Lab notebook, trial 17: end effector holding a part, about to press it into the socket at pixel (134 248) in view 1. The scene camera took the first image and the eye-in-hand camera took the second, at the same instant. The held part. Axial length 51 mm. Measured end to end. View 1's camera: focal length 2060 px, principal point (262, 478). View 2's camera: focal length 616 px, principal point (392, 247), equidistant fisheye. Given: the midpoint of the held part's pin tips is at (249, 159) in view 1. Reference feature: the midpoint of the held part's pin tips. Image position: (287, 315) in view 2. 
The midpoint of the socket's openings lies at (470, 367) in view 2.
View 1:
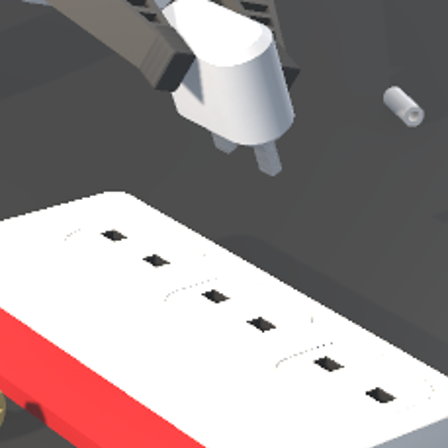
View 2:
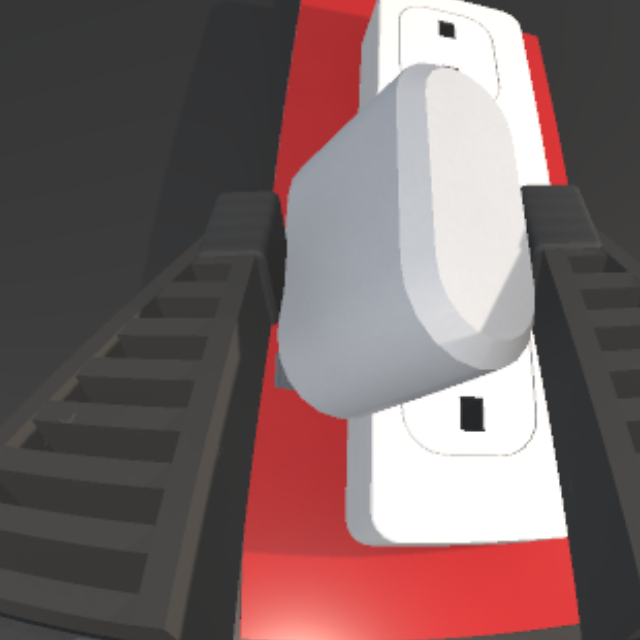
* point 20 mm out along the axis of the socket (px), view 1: (135, 188)
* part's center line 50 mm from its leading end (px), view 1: (209, 27)
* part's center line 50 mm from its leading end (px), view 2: (474, 192)
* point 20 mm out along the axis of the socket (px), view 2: (507, 338)
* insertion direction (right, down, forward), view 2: [-0.27, 0.47, 0.84]
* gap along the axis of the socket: 1.92 cm
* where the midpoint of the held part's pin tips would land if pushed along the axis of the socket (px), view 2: (276, 348)
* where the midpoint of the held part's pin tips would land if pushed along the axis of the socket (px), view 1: (246, 215)
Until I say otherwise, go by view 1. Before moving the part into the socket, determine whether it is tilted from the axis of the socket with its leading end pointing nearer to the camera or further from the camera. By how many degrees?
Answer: further, 14°
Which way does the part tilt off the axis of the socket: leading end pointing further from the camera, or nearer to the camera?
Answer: further
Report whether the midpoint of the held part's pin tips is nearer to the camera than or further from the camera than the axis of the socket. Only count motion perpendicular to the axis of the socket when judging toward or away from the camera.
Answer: further
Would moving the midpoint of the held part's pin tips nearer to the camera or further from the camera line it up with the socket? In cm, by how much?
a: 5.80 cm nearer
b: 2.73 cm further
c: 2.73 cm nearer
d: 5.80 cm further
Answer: c
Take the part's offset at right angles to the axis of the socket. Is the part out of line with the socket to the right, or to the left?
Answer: right
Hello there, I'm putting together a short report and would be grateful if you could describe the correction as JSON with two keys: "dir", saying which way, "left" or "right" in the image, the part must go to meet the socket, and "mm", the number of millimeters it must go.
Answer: {"dir": "left", "mm": 35.0}
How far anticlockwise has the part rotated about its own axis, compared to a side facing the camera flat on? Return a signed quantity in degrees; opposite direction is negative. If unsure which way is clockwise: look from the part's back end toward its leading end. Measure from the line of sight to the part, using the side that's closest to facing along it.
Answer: 31
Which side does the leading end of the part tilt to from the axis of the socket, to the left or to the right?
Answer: right
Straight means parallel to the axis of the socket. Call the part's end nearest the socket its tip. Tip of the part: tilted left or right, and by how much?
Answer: Right by 16°
